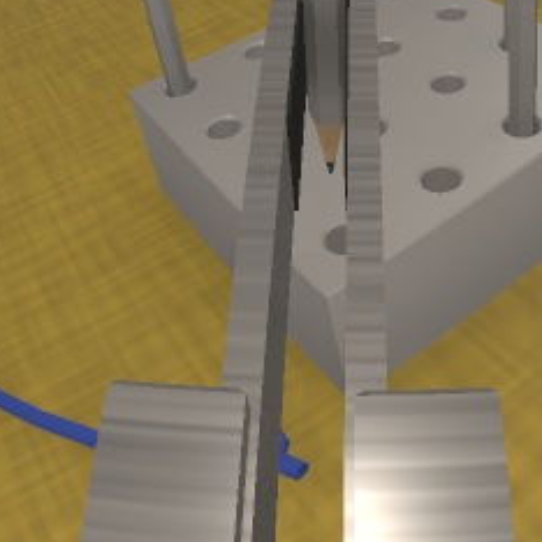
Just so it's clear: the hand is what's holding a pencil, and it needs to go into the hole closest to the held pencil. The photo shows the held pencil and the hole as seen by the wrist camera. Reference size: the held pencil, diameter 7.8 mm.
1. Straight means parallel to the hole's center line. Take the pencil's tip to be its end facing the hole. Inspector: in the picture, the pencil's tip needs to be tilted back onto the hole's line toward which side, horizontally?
Right
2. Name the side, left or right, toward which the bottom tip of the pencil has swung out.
left
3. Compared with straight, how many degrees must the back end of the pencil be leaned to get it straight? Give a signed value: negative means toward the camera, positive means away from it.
+9.7°
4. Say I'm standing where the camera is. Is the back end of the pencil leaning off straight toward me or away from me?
Toward
